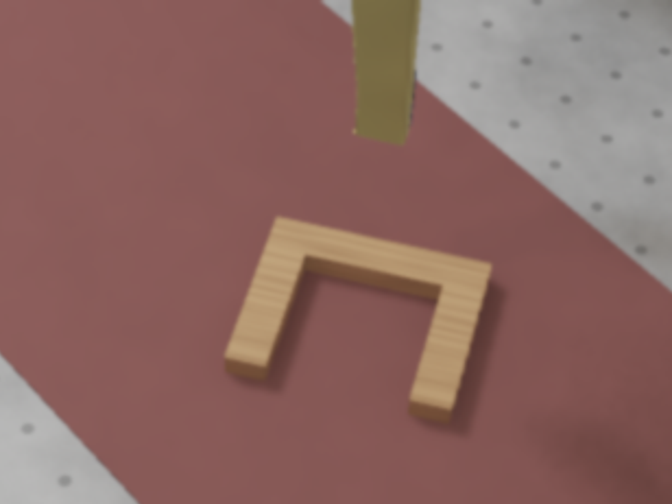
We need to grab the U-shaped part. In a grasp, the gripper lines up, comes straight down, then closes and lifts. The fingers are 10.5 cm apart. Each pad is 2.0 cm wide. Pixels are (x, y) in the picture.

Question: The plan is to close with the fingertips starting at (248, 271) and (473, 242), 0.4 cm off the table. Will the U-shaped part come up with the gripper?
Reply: No.
